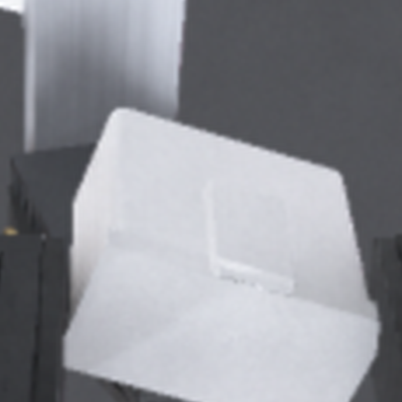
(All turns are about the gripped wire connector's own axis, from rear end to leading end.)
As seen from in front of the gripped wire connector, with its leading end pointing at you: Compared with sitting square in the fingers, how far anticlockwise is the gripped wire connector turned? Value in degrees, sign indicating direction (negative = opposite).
19
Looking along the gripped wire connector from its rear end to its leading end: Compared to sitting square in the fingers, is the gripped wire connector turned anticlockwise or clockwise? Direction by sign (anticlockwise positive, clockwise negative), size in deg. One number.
-19
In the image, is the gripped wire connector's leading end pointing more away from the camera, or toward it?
away
